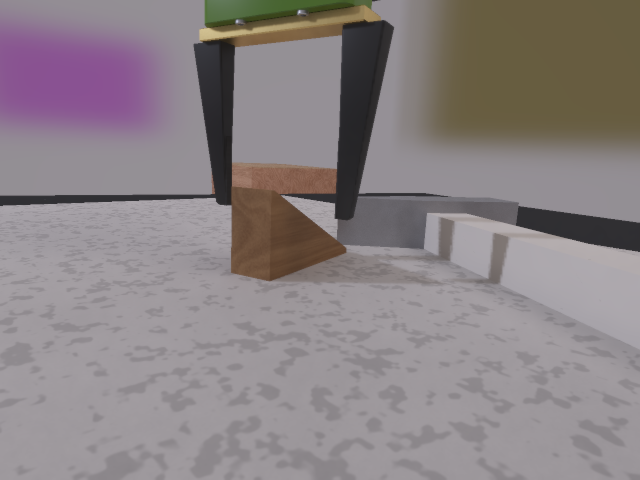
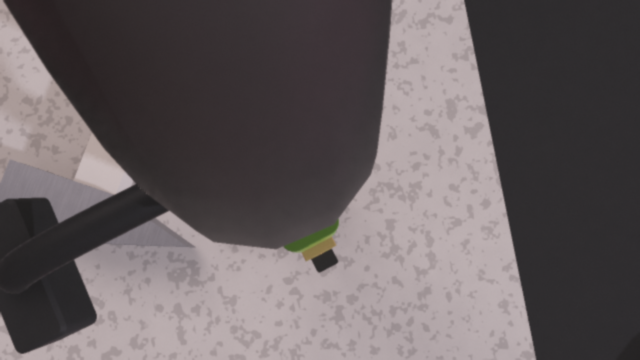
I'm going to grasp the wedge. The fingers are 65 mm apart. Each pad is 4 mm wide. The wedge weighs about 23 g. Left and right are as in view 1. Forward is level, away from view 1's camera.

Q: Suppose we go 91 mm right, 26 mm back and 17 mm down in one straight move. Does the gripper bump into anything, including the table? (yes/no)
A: yes
